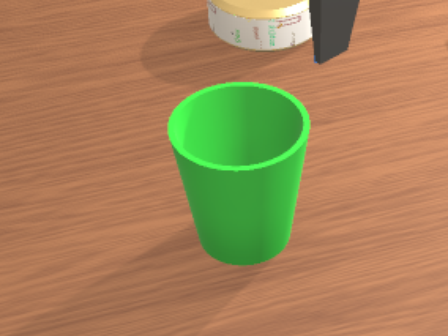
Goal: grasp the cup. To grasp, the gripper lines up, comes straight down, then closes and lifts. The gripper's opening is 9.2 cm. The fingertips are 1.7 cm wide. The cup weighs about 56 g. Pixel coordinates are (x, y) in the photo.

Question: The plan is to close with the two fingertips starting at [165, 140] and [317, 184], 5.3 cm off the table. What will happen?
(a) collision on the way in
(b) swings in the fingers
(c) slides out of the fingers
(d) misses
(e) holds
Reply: e
